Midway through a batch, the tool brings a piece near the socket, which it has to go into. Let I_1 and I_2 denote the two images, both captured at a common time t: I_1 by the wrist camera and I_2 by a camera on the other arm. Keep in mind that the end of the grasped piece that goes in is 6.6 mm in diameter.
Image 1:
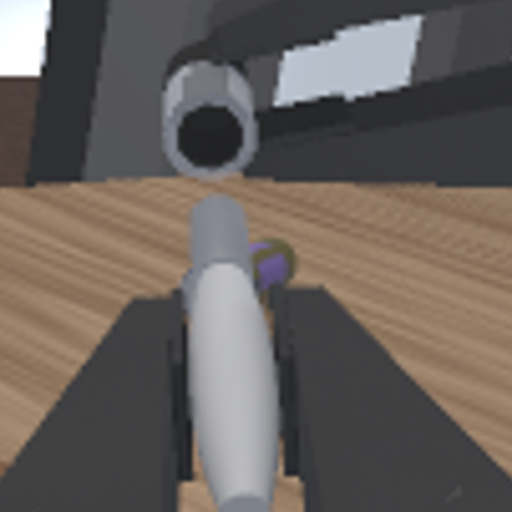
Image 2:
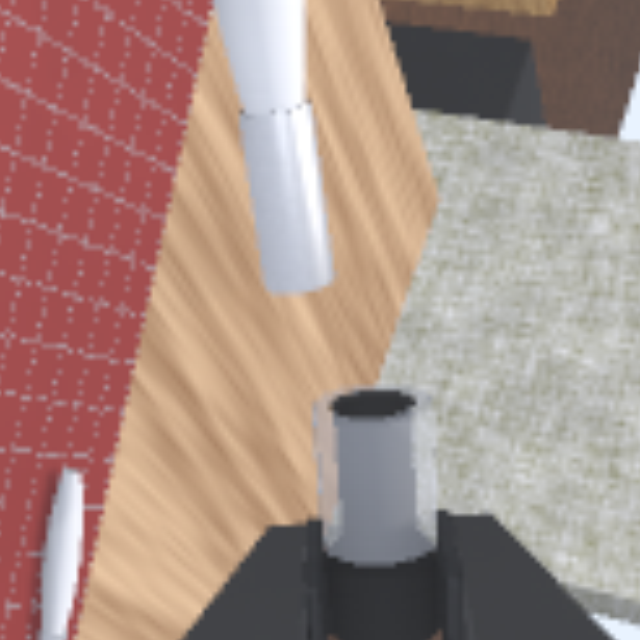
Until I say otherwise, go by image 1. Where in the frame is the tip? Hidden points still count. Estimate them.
(217, 219)
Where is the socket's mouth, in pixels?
(210, 137)
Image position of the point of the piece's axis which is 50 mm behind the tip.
(240, 468)
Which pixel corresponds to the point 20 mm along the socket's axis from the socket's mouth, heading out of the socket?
(214, 196)
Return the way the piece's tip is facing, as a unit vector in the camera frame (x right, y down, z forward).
[0.04, -0.47, 0.88]
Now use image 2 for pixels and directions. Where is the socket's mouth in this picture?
(372, 403)
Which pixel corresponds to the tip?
(300, 284)
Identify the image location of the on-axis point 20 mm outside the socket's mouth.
(359, 195)
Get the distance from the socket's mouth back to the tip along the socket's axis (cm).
1.20 cm
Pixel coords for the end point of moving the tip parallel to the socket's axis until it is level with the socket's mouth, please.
(309, 405)
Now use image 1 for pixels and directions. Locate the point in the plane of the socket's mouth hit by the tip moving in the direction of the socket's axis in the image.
(214, 183)
